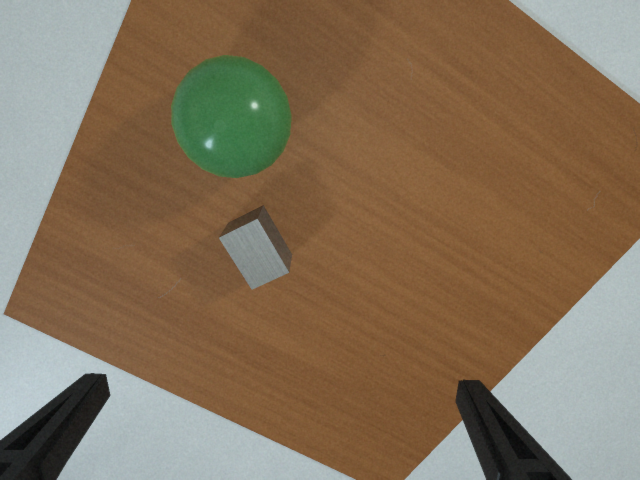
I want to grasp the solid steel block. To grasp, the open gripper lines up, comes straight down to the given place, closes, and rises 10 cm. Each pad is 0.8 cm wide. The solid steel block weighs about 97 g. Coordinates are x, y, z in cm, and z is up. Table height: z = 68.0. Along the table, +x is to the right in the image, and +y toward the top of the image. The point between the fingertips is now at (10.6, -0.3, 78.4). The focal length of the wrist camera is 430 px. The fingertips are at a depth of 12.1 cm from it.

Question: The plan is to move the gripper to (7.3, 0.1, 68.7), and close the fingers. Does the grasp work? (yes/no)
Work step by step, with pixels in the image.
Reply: Open fingertips: (133, 243) and (333, 246)
Their height above the table: 0.7 cm
Way in: clear.
The fingers overlap it by 1.4 cm from their tips.
Width at the pads: 2.1 cm
Once gripped, the pads press on it about 10° from head-on.
Weight: about 97 g
Center of mass: (257, 246), 0.1 cm horizontally from the middle of where it's gripped
The pads can hold that.
Answer: yes

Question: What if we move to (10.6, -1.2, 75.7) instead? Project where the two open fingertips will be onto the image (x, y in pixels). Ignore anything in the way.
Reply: (149, 352) and (431, 357)
